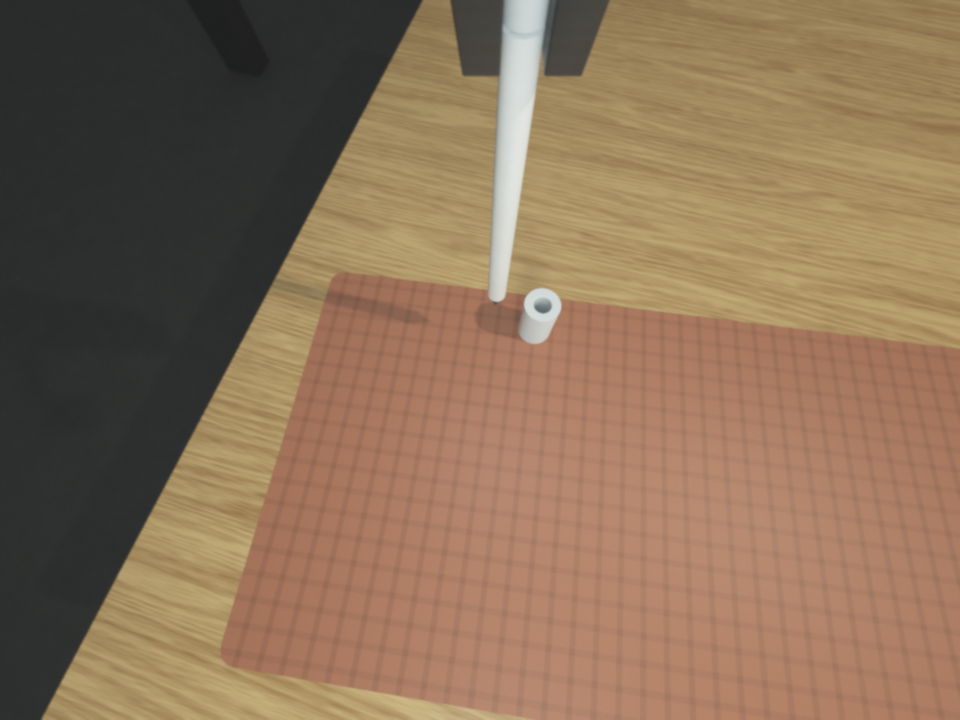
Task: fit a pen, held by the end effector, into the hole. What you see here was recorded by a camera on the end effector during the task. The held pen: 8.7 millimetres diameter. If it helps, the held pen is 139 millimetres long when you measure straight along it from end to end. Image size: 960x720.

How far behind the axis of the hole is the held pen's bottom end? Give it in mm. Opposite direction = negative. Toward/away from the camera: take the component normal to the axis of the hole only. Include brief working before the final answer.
Bottom at [495, 304], hole at [542, 304]
Gap along the axis ≈ 12.8 mm
Pushed straight in, it lands at [494, 314]
Its miss has a component of 20.1 px toward the viewer
Scale that way ≈ 1.62 px/mm
Offset = 20.1 / 1.62 = 12.4 mm
Answer: -12.4

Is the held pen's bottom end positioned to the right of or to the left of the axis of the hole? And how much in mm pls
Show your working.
Bottom at [495, 304], hole at [542, 304]
Gap along the axis ≈ 12.8 mm
Pushed straight in, it lands at [494, 314]
Its miss has a component of 44.7 px to the left
Scale that way ≈ 1.8 px/mm
Offset = 44.7 / 1.8 = 24.8 mm
Answer: 24.8 mm left

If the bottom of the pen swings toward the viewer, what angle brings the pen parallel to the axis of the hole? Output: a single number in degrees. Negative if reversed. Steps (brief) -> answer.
Bottom at [495, 304]
50 mm back along its center line: [500, 248]
If it were straight, that would be at [500, 246]
The difference has a component of 2.1 px toward the viewer
At about 2.2 px/mm, that's 2.1 / 2.2 = 1.0 mm
Its rear end leans asin(1.0 / 50) = 1° that way, so its bottom points away from the viewer
Answer: +1

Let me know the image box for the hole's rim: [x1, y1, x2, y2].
[533, 296, 551, 313]

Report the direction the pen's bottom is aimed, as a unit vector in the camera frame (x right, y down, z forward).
[0.00, 0.29, 0.96]

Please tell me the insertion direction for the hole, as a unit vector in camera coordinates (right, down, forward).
[0.00, 0.31, 0.95]
